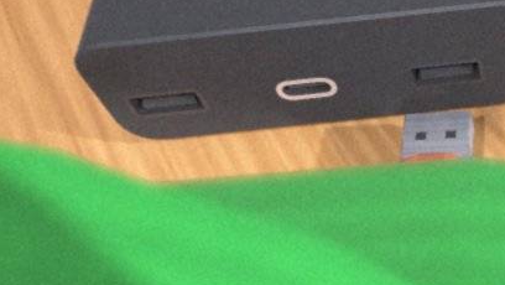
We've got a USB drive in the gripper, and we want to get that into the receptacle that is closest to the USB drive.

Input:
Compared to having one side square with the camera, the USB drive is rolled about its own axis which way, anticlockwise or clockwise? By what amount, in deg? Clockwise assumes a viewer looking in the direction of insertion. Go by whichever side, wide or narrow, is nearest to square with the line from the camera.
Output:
11° anticlockwise

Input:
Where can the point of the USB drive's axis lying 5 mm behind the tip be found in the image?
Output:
[438, 140]

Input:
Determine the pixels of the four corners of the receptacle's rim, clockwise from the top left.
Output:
[410, 68], [477, 61], [481, 79], [415, 86]

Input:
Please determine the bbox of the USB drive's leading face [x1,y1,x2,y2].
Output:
[404, 109, 473, 129]

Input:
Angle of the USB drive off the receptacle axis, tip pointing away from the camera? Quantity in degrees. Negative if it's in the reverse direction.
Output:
3

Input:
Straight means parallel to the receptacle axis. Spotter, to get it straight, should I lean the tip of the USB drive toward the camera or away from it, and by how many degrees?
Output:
Toward the camera, 3°

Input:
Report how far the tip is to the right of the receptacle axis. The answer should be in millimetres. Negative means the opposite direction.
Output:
-1.3

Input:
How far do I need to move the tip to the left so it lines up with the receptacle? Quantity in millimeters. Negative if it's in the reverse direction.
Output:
-1.3

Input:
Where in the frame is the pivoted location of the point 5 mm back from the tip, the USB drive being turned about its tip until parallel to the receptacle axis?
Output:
[439, 141]

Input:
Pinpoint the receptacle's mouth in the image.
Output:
[446, 73]

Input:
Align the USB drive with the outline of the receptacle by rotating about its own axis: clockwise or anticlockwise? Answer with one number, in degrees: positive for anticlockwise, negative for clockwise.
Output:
2

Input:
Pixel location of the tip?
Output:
[439, 119]

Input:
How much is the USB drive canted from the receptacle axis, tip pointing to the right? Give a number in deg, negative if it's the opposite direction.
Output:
3

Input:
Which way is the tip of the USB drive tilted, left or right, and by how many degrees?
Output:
Right, 3 degrees

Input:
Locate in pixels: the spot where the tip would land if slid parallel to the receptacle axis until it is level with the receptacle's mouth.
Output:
[439, 92]

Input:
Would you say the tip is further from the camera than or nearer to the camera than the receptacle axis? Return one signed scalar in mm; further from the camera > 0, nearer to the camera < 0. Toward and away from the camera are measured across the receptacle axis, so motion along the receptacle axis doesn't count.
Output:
5.1

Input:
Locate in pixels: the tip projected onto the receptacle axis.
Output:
[446, 101]
